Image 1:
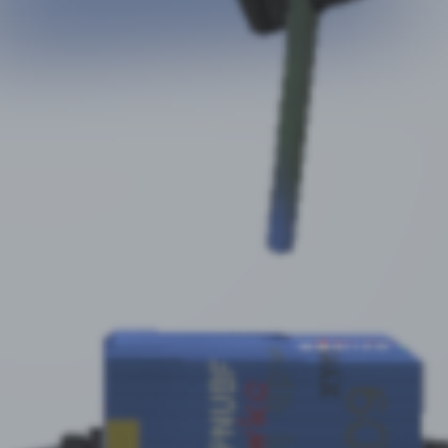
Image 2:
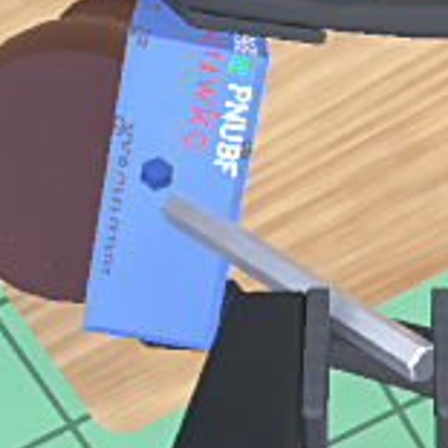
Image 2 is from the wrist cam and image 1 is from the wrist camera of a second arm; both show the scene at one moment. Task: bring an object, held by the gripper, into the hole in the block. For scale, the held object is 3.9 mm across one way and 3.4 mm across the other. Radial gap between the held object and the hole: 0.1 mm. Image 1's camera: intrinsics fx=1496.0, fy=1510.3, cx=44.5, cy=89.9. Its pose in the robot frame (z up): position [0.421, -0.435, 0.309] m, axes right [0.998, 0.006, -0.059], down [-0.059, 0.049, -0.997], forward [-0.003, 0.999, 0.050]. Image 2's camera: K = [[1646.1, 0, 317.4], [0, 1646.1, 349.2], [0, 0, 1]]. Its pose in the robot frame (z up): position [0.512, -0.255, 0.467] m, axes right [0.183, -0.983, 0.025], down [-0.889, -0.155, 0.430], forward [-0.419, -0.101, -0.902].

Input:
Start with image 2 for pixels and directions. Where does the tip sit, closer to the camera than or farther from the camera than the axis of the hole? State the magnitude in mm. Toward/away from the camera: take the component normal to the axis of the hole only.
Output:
0.3 mm farther
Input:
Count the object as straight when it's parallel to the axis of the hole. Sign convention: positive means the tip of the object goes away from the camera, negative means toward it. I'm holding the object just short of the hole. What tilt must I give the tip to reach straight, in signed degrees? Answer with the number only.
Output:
2
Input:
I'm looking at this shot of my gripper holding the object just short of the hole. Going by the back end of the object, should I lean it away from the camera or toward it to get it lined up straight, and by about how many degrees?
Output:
Toward the camera, 2°
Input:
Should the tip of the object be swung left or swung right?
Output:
It should be swung right.
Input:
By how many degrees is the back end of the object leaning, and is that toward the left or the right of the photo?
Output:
34°, toward the right.
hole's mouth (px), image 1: (277, 337)
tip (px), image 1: (279, 246)
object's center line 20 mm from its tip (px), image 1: (294, 104)
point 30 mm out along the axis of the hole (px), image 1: (279, 87)
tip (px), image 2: (174, 206)
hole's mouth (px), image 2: (156, 173)
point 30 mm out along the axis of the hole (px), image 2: (146, 255)
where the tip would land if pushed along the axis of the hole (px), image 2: (176, 178)
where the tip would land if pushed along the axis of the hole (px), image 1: (278, 340)
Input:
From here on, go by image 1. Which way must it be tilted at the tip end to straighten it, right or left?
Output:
right
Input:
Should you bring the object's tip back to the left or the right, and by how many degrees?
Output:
The right, 4°
